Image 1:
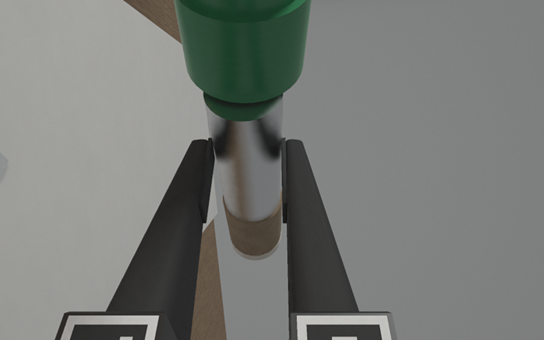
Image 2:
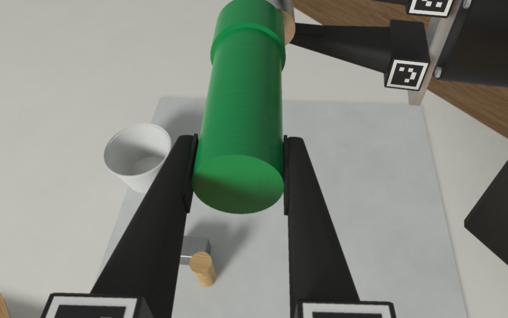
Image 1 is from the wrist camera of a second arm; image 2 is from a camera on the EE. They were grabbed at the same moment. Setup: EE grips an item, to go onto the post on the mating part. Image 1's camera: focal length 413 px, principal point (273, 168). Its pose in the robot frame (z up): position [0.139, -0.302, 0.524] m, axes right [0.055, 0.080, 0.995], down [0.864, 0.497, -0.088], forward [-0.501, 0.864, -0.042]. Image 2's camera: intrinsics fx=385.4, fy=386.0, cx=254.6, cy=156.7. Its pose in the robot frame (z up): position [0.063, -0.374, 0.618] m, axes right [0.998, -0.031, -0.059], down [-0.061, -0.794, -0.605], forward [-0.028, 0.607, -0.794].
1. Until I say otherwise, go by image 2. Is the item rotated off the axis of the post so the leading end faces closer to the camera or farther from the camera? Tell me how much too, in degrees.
Farther, 2°
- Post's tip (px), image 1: (243, 90)
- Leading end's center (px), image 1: (245, 60)
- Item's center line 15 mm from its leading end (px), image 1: (243, 11)
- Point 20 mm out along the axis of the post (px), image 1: (237, 24)
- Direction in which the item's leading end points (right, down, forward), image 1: [-0.03, 0.55, 0.83]
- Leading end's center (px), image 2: (250, 30)
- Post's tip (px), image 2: (272, 29)
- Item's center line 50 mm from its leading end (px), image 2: (244, 98)
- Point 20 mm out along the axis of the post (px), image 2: (273, 54)
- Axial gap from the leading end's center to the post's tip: 0.7 mm
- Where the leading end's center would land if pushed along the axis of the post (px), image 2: (250, 29)
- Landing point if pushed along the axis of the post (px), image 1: (245, 62)

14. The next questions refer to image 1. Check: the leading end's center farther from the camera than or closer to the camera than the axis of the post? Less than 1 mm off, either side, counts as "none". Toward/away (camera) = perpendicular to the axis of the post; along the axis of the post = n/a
Farther

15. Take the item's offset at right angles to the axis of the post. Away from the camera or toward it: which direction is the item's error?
Away from the camera.

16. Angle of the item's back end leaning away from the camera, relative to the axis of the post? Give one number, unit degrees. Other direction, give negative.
0
